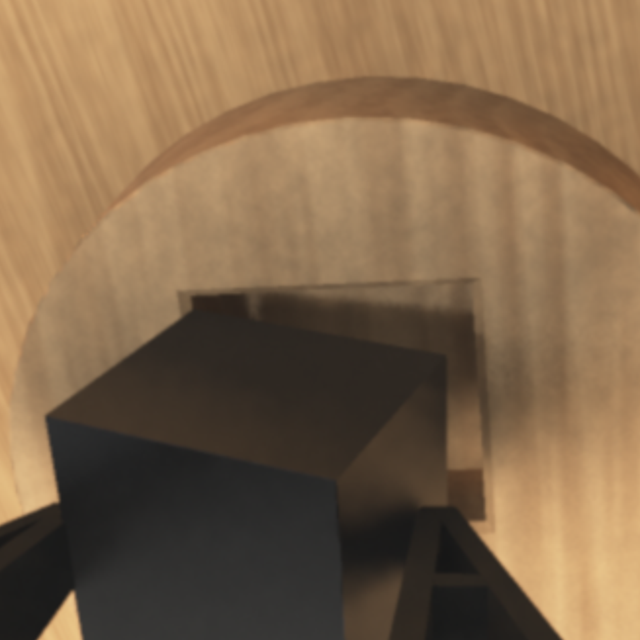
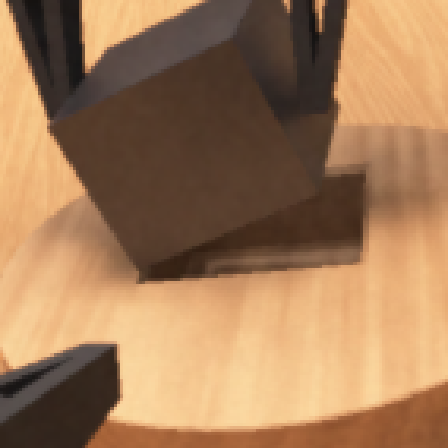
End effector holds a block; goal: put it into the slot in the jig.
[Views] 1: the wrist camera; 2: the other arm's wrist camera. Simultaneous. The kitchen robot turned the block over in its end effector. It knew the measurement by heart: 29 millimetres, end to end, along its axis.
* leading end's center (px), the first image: (322, 451)
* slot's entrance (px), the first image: (343, 417)
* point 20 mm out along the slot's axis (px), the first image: (324, 499)
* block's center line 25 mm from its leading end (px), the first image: (219, 562)
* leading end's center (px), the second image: (243, 185)
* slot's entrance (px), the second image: (261, 218)
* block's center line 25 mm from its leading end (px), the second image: (173, 64)
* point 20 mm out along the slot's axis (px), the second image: (243, 115)
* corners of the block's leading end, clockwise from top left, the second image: (181, 177), (340, 107), (319, 194), (137, 271)
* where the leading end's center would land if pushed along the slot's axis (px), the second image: (249, 222)
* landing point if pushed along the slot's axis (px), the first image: (329, 423)

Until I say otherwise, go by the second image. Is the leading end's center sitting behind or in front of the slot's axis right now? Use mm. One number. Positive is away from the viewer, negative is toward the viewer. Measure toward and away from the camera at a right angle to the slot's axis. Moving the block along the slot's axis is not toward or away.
-0.5

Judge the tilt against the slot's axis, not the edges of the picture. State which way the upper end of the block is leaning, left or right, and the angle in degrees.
Left, 20 degrees

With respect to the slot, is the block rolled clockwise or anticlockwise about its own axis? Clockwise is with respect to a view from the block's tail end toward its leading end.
clockwise

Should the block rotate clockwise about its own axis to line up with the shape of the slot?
no
